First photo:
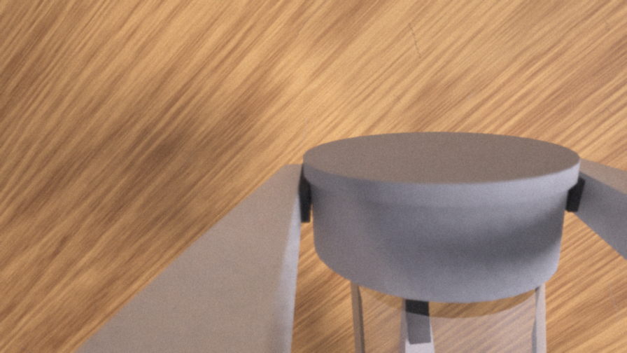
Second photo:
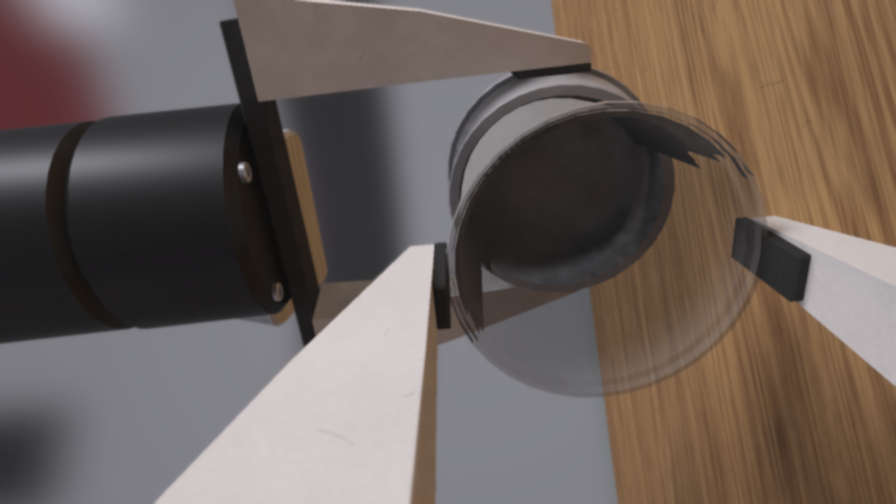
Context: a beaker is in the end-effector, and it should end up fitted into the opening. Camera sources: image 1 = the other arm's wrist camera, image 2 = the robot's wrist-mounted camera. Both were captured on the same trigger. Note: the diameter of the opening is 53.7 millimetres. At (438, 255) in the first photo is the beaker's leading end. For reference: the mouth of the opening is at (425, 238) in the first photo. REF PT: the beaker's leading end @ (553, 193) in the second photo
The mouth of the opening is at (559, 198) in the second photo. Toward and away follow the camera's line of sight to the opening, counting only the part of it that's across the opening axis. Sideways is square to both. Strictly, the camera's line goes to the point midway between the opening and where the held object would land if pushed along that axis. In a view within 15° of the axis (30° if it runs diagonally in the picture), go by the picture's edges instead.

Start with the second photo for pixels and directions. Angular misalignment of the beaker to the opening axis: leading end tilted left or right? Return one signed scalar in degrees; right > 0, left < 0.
-6
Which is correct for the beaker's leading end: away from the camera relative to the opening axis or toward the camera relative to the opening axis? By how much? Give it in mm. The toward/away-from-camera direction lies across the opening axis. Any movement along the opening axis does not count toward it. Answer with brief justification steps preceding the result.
The second photo: leading end at (553, 193), opening at (559, 198)
The first photo: leading end at (438, 255), opening at (425, 238)
Let g be the gap along the axis, d the offset away from the second photo's camera, and s the offset to the right in the second photo
s ≈ -1.0 mm
In the second photo it looks -1.6 mm out along the axis: 0.39 g + 0.92 d + 0.01 s = -1.6
In the first photo it looks 4.1 mm out along the axis: 0.91 g - 0.4 s = 4.1
Solving: g = 4.1 mm, d = -3.5 mm
Answer: toward, 3.5 mm
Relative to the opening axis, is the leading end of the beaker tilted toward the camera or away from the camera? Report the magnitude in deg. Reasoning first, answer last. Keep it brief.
If it were straight, the beaker would be seen about 22° from end-on
It's seen about 19° from end-on
Its back end leans 22 - 19 = 3° toward the camera, so its leading end points away from the camera
Answer: away, 3°
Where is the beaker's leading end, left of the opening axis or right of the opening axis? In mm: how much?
left, 1.0 mm
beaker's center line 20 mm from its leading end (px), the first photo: (441, 317)
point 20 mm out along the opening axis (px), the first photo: (423, 305)
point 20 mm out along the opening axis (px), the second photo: (569, 230)
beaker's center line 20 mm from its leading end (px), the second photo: (570, 217)
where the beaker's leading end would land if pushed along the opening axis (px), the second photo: (552, 187)
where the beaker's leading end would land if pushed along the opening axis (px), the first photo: (439, 241)
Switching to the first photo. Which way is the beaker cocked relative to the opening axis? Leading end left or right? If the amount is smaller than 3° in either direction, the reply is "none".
left
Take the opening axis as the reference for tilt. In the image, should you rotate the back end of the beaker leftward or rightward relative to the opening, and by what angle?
Leftward, 4°
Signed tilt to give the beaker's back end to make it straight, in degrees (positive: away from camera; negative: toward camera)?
-6°
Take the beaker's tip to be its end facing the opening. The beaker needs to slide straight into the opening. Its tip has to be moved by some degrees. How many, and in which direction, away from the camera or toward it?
6 degrees, away from the camera.
